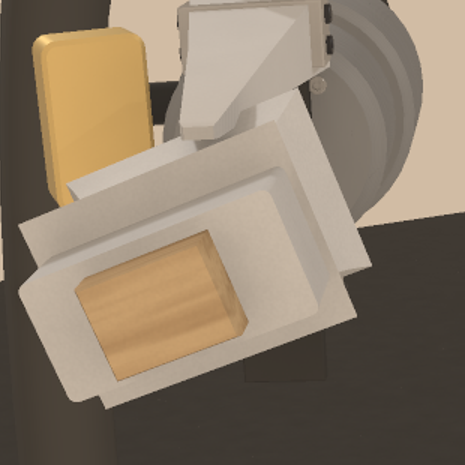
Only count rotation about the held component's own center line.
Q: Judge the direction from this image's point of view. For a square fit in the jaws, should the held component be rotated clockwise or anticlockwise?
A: Clockwise

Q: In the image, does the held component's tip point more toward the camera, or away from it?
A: Toward

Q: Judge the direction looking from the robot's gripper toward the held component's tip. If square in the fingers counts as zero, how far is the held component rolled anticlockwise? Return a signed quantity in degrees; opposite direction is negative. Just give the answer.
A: -19.3
